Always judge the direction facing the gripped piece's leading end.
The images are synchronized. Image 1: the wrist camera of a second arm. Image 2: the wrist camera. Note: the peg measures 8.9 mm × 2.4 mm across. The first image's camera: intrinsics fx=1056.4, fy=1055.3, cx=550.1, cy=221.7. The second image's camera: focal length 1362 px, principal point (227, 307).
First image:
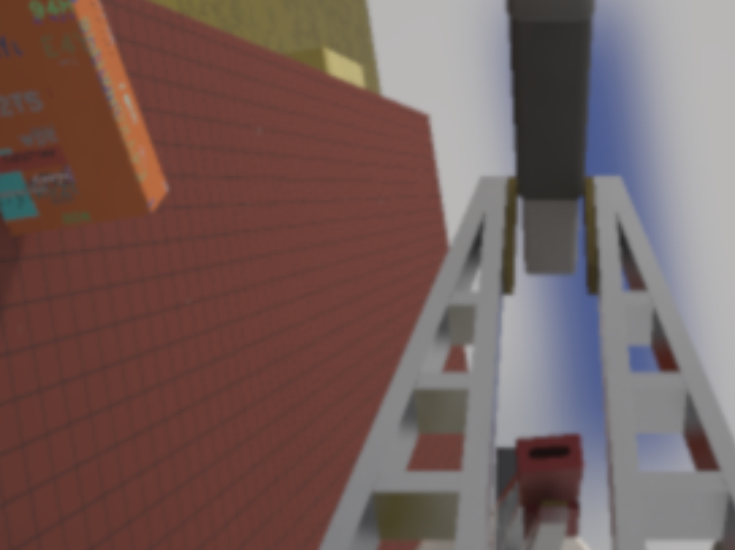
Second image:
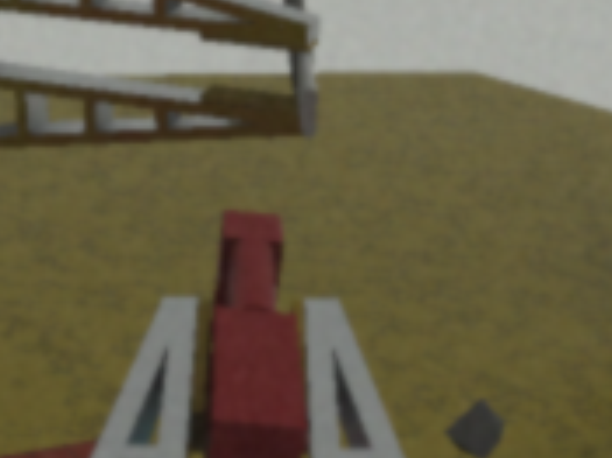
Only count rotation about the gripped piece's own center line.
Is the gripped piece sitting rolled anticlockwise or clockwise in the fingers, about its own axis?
anticlockwise
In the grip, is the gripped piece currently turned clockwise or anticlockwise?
anticlockwise
